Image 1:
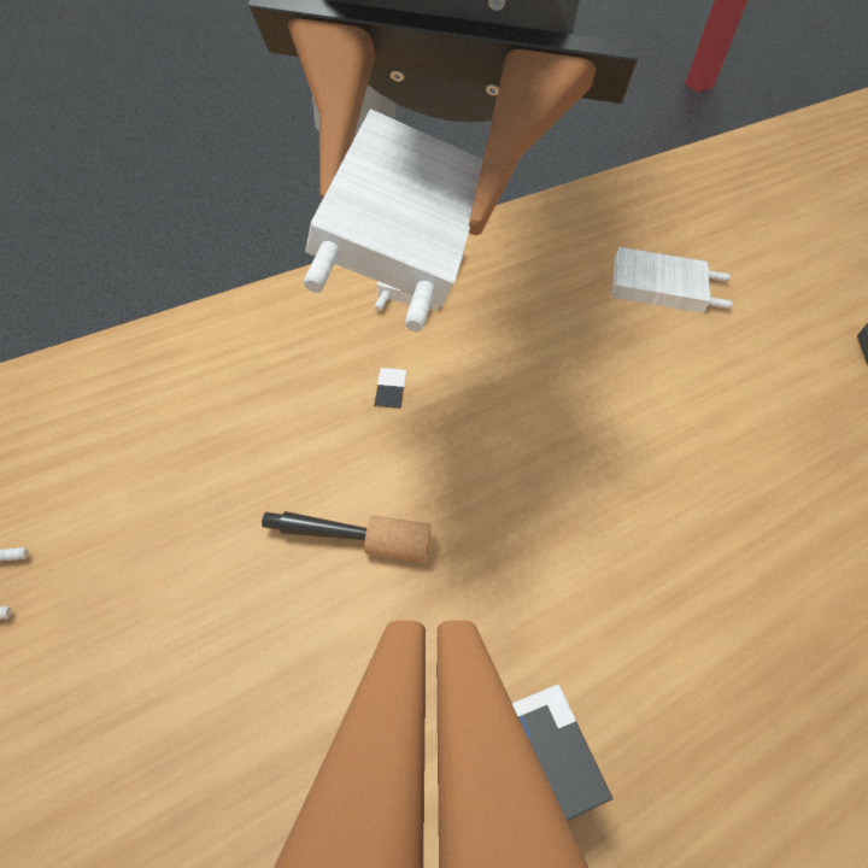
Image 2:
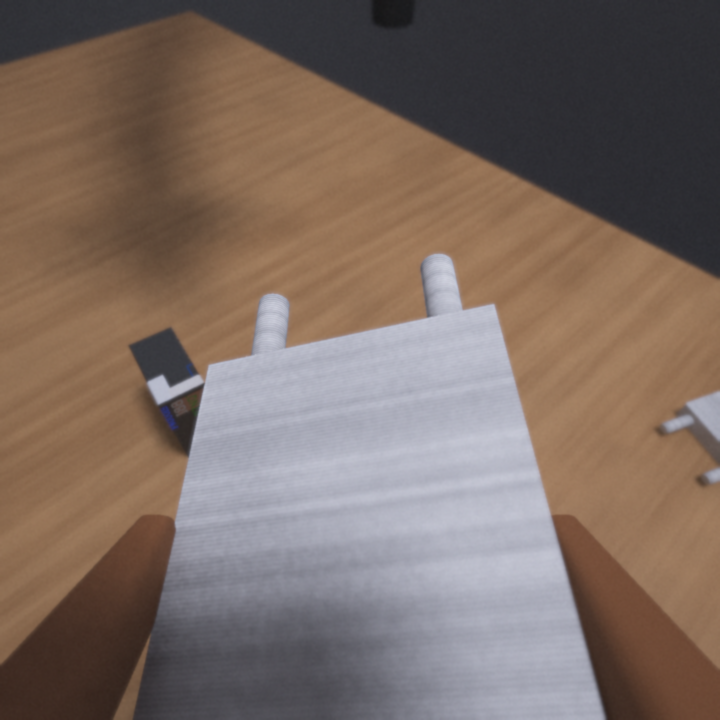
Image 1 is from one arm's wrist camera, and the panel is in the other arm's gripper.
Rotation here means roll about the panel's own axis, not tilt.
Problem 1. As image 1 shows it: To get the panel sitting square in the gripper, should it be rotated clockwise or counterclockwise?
Counterclockwise
